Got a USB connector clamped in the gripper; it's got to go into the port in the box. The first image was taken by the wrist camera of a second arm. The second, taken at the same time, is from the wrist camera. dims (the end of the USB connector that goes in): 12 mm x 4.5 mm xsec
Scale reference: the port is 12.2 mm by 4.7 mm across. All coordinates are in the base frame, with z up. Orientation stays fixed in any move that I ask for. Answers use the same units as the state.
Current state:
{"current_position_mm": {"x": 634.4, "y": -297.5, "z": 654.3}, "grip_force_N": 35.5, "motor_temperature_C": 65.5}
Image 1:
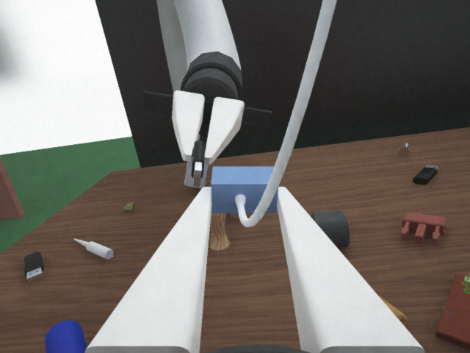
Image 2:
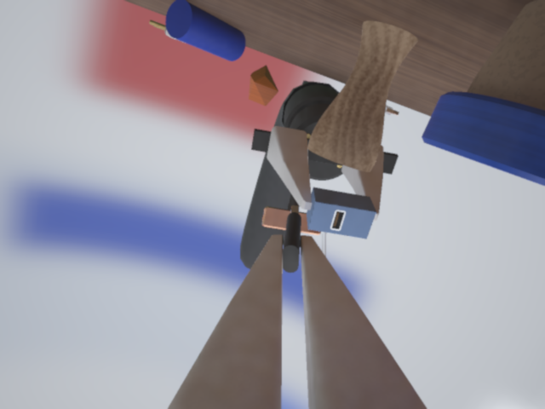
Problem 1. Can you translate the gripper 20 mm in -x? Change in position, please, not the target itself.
{"x": -20.0, "y": 0.0, "z": 0.0}
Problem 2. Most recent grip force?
35.5 N
